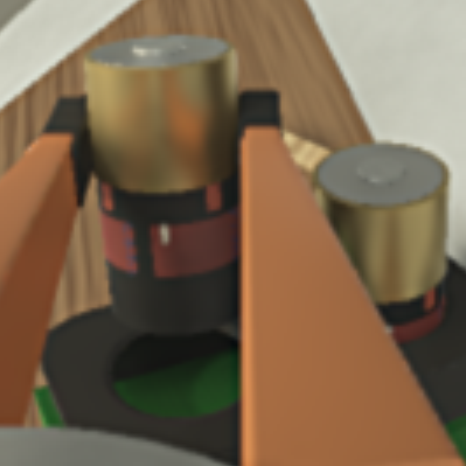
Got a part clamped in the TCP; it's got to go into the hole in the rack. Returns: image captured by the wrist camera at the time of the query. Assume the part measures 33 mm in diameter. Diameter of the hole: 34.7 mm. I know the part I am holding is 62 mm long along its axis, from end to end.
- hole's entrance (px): (183, 365)
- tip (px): (181, 301)
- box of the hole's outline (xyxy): [110, 321, 256, 415]
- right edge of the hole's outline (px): (255, 357)
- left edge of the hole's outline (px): (110, 372)
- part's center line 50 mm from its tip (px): (162, 98)
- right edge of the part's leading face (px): (250, 295)
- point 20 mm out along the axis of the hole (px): (174, 299)
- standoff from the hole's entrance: 14 mm
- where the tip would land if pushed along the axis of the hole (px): (186, 345)
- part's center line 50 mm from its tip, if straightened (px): (160, 111)

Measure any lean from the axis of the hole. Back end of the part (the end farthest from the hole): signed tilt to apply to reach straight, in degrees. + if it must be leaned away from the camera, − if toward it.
-9°

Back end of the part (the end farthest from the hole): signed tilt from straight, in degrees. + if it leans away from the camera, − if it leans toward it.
9°

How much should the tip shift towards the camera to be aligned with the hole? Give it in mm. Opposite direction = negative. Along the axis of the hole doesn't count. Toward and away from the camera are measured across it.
7
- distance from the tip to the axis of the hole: 8 mm
